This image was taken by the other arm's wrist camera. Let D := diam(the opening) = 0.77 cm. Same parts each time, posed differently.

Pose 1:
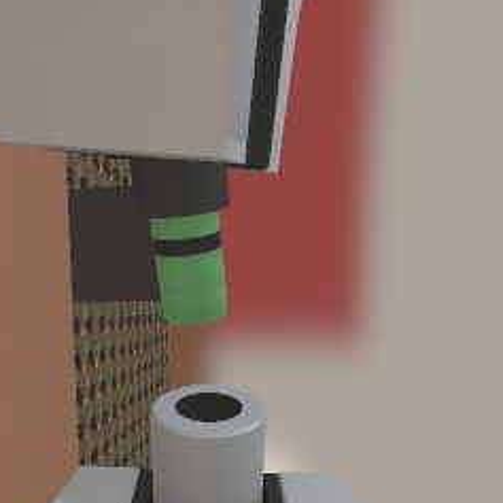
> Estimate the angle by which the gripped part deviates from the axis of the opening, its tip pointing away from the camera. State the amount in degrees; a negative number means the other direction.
3

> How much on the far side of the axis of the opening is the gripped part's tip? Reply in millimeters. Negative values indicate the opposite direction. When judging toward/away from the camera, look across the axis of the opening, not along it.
0.3
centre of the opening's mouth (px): [208, 406]
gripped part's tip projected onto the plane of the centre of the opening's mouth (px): [195, 405]
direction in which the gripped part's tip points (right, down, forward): [0.11, 0.91, 0.41]

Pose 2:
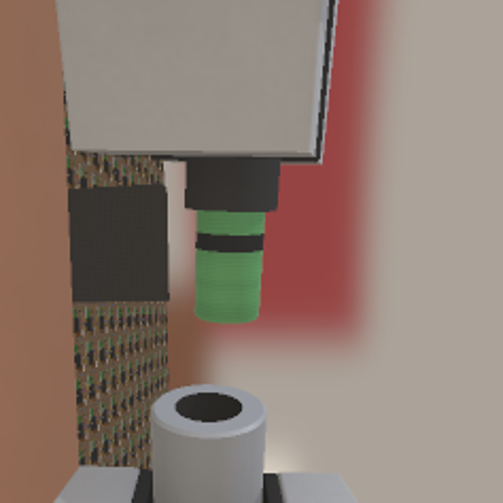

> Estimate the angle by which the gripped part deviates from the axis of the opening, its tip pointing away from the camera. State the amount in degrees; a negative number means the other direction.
-2

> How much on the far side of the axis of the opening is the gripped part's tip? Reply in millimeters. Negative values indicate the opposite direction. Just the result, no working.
-0.2
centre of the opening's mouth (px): [208, 406]
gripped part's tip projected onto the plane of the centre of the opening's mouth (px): [224, 407]
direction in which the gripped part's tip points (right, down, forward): [-0.02, 0.94, 0.34]
